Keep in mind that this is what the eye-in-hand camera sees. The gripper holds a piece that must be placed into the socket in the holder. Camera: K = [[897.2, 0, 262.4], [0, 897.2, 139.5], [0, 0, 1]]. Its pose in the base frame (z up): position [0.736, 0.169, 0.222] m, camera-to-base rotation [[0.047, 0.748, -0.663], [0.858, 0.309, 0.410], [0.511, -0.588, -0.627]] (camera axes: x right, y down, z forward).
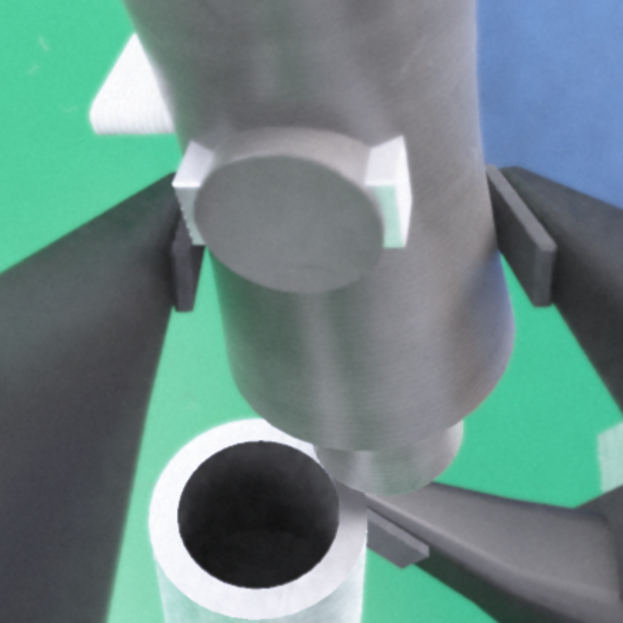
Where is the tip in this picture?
(386, 428)

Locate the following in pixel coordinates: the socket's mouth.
(258, 509)

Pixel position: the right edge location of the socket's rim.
(339, 513)

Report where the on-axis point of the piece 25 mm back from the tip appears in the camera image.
(354, 265)

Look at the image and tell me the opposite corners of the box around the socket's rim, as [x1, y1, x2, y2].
[177, 440, 339, 588]

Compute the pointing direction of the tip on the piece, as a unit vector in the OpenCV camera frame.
[0.19, 0.78, 0.60]

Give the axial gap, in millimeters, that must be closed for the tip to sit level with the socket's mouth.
3.8 mm

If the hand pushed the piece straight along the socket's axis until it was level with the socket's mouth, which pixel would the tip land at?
(384, 451)

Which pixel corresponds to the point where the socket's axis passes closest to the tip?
(257, 487)

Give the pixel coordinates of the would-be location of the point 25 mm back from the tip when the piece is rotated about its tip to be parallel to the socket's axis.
(400, 253)

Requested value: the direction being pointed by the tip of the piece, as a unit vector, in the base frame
[0.19, 0.65, -0.73]

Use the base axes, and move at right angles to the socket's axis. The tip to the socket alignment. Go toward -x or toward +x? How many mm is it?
5.9 mm +x

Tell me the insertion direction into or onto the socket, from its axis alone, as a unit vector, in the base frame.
[0.23, 0.51, -0.83]

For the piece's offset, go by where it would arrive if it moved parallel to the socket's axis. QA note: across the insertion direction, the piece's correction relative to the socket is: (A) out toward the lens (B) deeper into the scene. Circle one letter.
A

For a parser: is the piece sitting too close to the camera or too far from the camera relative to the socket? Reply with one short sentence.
It is too far from the camera.

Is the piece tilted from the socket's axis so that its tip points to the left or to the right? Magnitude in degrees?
10 degrees right

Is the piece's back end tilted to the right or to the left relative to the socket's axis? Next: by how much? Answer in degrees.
10 degrees left

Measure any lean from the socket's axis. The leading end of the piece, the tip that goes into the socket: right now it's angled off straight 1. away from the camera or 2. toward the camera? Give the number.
1

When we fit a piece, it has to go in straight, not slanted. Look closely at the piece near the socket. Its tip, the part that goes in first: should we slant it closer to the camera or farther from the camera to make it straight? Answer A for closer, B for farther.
A
